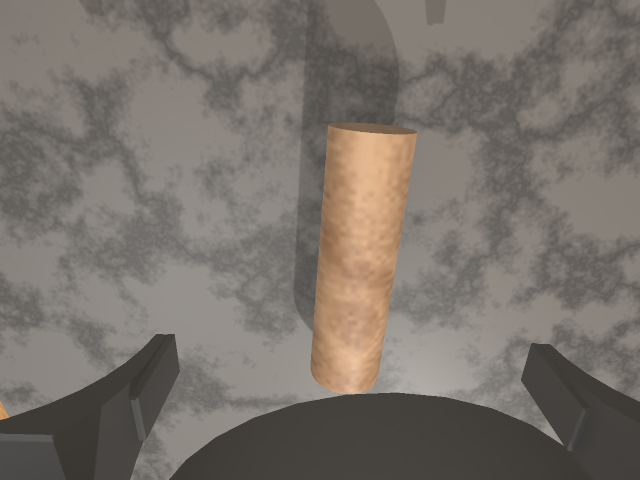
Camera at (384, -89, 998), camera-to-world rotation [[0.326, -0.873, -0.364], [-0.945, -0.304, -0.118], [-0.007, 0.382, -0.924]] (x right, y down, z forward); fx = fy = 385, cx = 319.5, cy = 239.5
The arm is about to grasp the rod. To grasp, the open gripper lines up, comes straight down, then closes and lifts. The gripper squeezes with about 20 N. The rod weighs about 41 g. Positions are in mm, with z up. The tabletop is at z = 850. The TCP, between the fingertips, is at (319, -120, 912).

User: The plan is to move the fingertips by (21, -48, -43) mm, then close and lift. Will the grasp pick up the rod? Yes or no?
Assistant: No

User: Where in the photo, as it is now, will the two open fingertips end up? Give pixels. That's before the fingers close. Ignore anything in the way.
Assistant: (354, 269) and (610, 276)

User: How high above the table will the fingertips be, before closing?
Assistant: 19 mm
